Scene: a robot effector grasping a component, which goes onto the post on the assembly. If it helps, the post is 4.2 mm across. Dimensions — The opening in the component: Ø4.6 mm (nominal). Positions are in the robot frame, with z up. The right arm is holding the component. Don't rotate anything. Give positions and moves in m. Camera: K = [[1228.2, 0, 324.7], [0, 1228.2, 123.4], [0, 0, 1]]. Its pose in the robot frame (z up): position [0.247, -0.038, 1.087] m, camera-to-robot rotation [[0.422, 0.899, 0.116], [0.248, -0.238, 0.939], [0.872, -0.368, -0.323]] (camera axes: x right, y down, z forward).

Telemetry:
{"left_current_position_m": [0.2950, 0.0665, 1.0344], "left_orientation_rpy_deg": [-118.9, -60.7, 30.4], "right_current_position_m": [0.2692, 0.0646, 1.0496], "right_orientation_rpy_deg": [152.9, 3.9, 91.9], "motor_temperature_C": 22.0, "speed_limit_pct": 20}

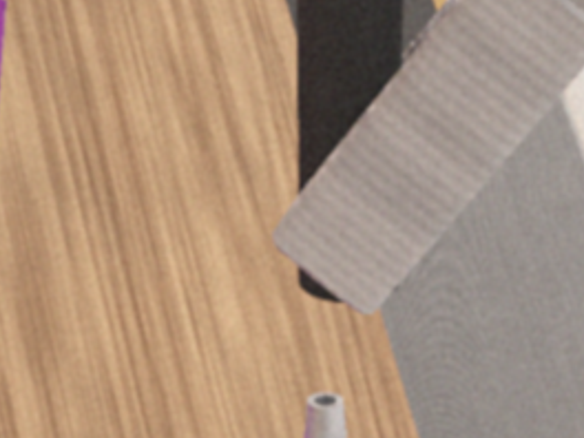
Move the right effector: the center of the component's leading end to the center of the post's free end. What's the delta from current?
[0.0089, -0.0020, -0.0062]

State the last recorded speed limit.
20%

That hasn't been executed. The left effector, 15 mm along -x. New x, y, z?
[0.2800, 0.0665, 1.0344]
